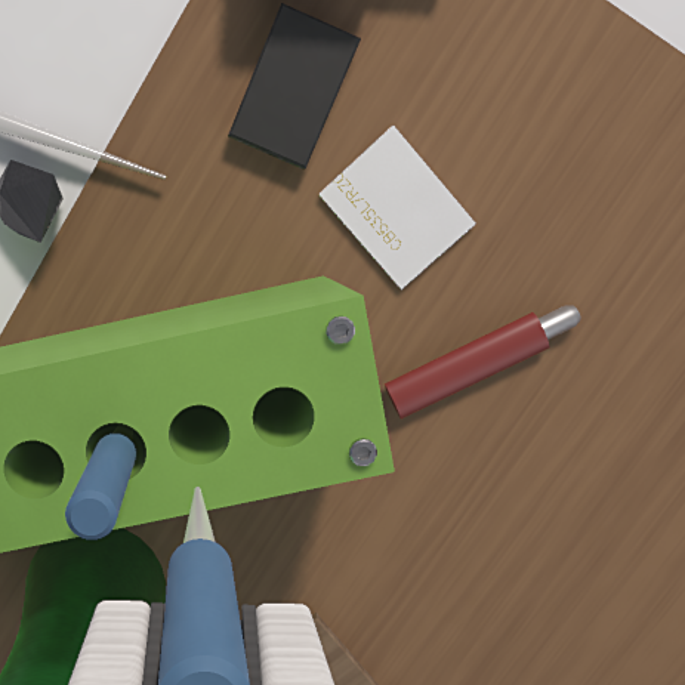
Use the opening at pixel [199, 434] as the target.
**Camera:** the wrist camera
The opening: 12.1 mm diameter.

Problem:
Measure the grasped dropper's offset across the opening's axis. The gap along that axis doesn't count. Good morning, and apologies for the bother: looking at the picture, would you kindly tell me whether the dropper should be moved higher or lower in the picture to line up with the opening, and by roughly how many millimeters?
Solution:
Higher, by 6.2 mm
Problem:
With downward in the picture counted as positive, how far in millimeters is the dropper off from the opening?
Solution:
+6.2 mm
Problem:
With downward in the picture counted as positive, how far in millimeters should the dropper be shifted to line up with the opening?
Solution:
-6.2 mm
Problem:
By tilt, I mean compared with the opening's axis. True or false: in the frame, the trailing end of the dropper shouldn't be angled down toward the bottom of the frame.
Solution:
False
